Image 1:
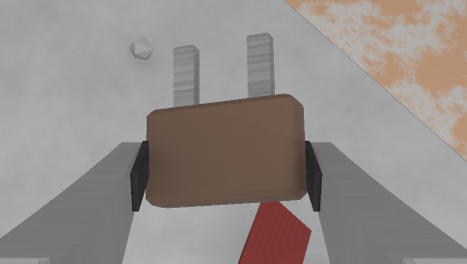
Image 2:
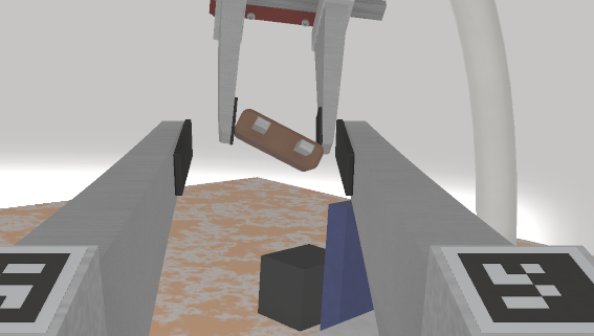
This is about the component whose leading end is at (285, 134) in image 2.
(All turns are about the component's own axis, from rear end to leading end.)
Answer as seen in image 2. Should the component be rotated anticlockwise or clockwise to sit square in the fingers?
anticlockwise
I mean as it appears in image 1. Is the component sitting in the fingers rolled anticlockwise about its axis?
yes
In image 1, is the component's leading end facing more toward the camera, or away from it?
away
